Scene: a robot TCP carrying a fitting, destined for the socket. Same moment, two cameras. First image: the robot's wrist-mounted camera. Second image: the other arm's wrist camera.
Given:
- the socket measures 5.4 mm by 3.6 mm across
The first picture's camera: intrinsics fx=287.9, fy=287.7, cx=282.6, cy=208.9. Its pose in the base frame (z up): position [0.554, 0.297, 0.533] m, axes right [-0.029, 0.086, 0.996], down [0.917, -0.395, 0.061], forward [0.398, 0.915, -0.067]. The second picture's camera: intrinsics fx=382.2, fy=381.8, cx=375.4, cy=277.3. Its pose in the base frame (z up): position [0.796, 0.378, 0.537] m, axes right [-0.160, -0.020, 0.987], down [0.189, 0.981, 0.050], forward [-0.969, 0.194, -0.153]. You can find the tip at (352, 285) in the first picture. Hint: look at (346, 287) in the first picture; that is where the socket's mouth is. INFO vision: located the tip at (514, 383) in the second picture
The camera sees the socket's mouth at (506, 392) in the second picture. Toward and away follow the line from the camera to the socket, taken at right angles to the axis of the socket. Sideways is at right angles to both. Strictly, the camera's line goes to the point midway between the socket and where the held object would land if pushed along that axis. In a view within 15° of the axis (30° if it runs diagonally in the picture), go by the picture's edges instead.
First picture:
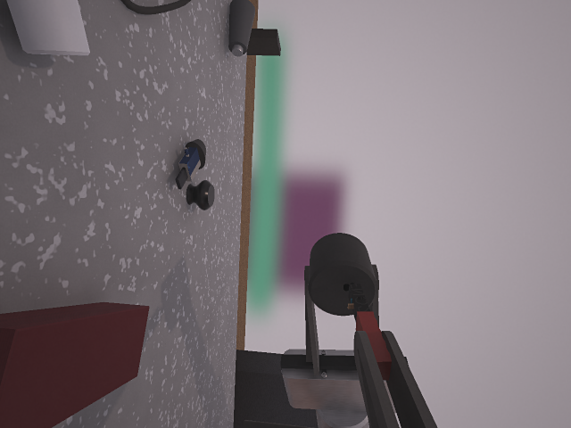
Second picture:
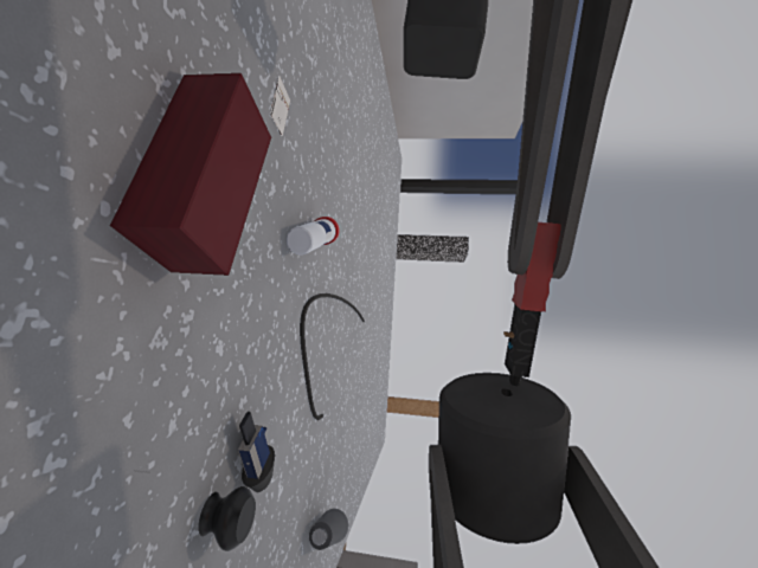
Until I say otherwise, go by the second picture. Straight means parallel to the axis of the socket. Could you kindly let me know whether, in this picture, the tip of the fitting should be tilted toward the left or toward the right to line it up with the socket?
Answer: The tip should be tilted toward the right.
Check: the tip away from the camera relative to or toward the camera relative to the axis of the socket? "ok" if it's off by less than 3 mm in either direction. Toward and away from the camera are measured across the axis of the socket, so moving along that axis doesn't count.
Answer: Away
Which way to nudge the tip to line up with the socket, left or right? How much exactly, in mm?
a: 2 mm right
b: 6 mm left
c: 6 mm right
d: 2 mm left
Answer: d
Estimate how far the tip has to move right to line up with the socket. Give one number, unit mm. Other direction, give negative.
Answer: -2
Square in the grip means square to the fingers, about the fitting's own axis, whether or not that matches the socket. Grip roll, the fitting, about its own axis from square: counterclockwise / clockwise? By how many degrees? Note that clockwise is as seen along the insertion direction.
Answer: Unclear from this view: probably between 10° clockwise and 26° counterclockwise. A closer look or another angle would help.
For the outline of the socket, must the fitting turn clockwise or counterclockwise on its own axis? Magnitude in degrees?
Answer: Can't tell exactly from this view: somewhere between 2° clockwise and 34° counterclockwise. A closer look or another angle would help.
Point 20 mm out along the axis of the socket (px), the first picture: (349, 310)
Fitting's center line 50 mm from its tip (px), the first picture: (376, 357)
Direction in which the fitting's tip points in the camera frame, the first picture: [0.01, -0.38, 0.92]
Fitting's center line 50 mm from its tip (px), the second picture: (538, 243)
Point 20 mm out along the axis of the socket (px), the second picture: (509, 338)
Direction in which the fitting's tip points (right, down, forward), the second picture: [-0.09, 0.98, 0.19]
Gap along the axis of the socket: 2 mm
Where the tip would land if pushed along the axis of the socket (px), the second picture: (513, 388)
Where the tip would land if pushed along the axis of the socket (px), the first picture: (352, 283)
